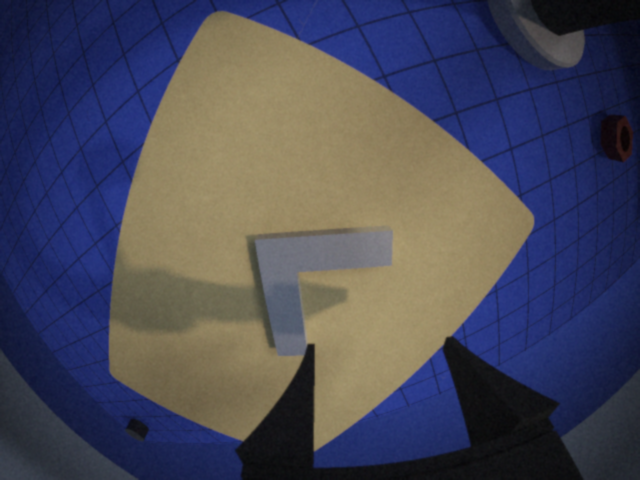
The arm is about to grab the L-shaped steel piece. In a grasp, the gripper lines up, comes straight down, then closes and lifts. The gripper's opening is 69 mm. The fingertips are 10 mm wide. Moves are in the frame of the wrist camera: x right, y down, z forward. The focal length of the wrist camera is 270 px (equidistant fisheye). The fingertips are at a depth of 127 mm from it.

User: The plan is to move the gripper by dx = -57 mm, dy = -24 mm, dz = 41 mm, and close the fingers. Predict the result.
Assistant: The fingers miss it, and close on air.

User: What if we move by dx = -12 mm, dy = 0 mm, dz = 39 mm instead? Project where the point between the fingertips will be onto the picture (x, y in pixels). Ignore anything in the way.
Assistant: (351, 325)
